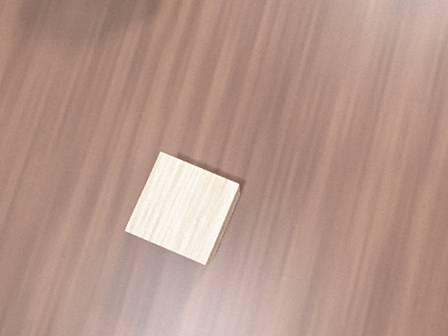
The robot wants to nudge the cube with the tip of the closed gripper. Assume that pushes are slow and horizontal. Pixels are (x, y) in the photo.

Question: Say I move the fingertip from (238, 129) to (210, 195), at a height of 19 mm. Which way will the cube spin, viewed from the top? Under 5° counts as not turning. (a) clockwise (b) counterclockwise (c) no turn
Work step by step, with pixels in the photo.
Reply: In the photo, it goes mostly down.
The center of mass is at (187, 211).
The push's line passes right of the center of mass.
Pushing down, right of the center of mass, turns it clockwise.
Answer: a
